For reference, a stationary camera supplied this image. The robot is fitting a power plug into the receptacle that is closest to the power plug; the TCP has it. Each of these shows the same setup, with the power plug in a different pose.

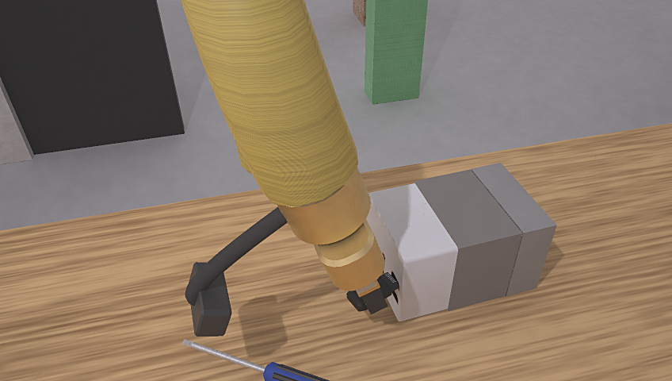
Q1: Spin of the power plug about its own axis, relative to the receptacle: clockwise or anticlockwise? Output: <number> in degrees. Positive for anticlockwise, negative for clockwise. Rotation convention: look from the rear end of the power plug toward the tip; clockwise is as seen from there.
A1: -2
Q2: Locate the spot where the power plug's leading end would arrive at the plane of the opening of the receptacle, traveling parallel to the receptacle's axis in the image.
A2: (395, 278)

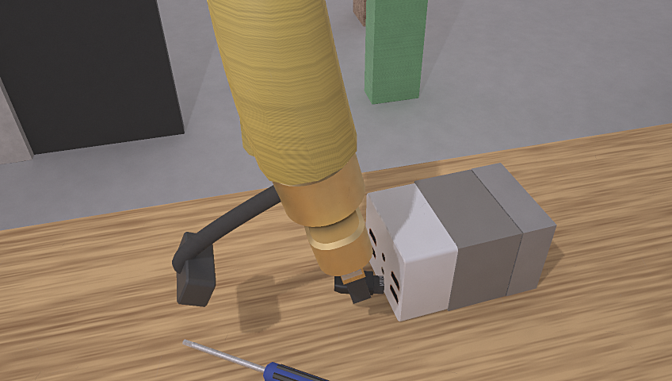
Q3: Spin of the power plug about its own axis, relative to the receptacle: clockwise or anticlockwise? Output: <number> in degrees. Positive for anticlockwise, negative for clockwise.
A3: 2
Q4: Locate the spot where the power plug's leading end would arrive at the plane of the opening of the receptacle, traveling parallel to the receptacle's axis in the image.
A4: (397, 280)

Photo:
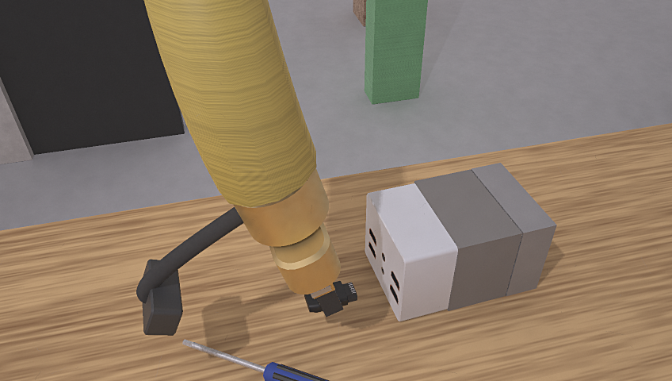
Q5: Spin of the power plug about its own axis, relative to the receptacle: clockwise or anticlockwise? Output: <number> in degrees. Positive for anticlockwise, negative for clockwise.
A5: 0
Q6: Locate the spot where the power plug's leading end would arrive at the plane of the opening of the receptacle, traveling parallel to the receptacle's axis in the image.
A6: (395, 279)

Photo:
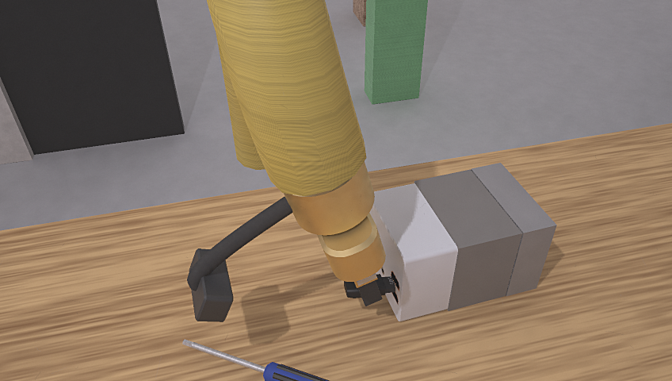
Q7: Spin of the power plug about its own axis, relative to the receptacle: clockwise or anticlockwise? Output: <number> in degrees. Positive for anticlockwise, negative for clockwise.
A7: 15
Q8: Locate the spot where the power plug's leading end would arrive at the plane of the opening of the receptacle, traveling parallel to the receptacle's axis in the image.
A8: (395, 282)

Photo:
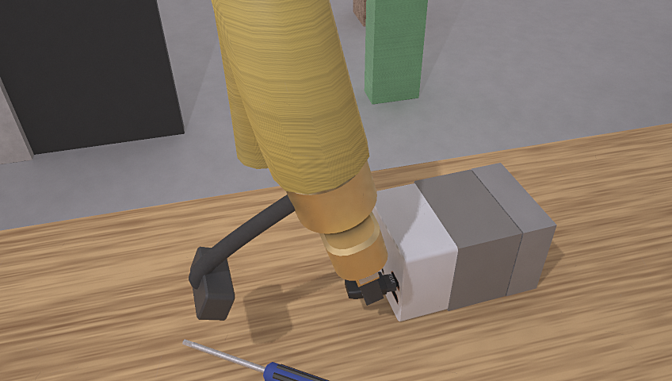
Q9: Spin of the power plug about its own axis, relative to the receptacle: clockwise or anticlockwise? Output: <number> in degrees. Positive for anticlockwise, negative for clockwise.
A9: 7
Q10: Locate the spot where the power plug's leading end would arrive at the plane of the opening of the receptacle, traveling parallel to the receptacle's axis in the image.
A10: (394, 280)

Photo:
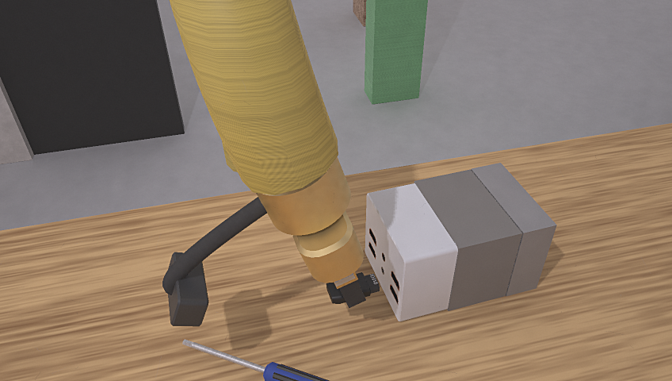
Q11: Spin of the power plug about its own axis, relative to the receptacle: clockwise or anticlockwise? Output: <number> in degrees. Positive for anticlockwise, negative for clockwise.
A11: 1
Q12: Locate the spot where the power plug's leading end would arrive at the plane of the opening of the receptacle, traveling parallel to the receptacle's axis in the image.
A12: (395, 276)

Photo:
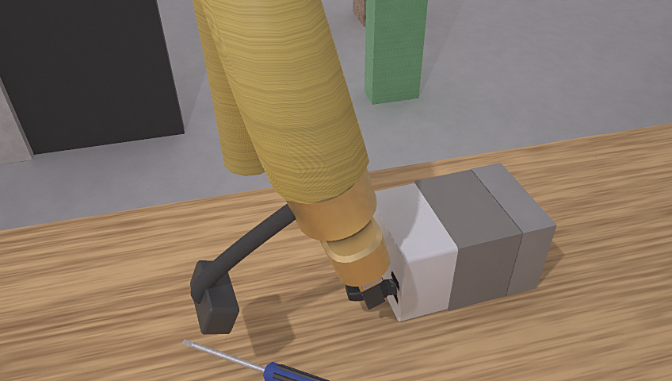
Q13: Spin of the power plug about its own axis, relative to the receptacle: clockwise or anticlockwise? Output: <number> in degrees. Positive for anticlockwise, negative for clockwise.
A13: 16
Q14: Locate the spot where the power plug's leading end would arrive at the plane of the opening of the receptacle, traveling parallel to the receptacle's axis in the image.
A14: (396, 285)

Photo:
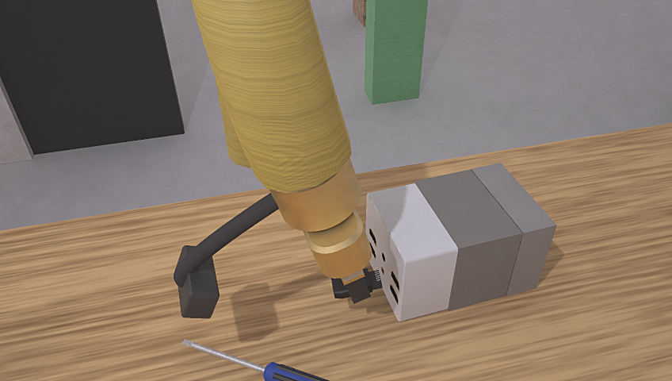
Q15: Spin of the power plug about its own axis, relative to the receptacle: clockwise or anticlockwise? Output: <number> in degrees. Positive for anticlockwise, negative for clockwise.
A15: 0
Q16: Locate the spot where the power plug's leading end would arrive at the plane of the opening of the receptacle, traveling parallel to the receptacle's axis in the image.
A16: (393, 274)
